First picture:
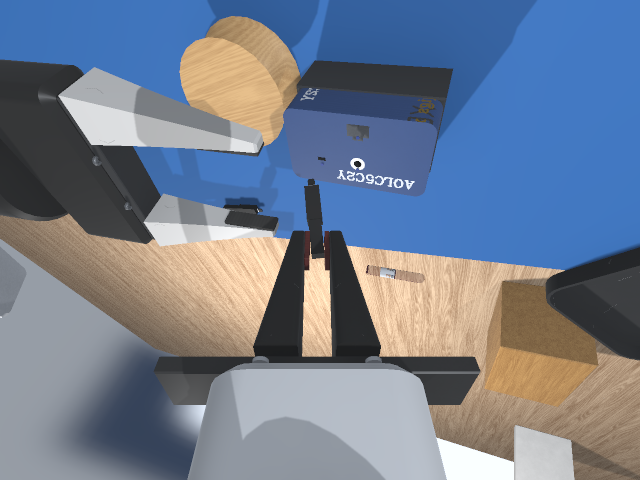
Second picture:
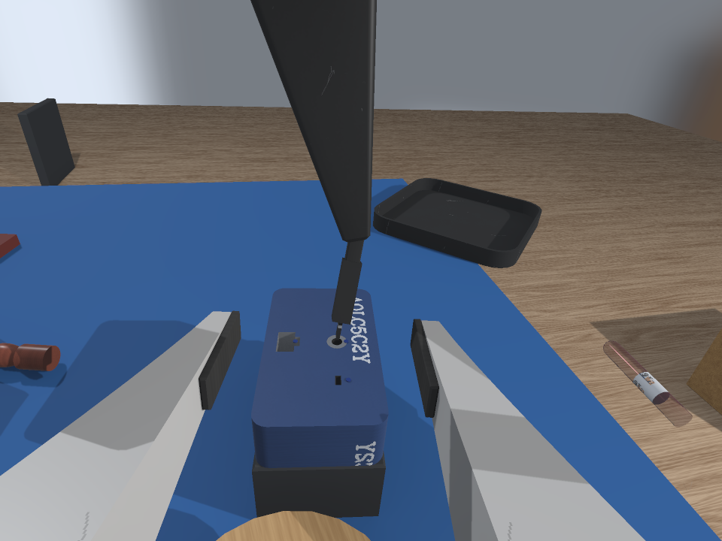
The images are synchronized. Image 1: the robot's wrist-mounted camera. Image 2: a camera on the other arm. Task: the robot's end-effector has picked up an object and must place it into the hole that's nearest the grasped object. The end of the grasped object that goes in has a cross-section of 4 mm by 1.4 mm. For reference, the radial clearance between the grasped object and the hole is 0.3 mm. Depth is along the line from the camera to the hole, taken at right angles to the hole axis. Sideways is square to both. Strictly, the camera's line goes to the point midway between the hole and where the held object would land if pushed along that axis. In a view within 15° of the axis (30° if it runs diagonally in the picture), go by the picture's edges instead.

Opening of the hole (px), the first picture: [321, 158]
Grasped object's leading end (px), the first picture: [311, 179]
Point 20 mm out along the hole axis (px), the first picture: [310, 180]
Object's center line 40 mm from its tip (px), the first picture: [316, 239]
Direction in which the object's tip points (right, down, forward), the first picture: [-0.08, -0.87, 0.49]
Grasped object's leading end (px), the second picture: [337, 338]
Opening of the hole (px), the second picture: [338, 380]
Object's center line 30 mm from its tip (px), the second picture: [352, 258]
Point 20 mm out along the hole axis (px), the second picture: [340, 341]
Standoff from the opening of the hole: 2.05 cm
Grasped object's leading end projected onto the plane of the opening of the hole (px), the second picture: [335, 379]
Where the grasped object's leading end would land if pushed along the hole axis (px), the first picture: [322, 157]
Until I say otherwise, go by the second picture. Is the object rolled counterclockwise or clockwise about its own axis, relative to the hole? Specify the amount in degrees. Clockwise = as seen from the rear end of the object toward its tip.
Unclear from this view: somewhere between 8° clockwise and 23° counterclockwise. A closer look or another angle would help.
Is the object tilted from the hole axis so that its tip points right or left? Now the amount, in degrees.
Left, 8°
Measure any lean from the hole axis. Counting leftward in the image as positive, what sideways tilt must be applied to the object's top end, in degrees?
8°
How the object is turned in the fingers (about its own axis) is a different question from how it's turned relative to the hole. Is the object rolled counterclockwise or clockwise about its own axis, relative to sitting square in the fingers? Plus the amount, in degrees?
Unclear from this view: somewhere between 8° clockwise and 23° counterclockwise. I'd look again from closer, or from another side.
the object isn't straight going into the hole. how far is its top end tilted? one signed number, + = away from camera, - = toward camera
+24°
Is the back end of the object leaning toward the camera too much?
No
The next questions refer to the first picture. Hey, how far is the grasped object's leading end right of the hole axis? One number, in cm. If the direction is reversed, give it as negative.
0.01
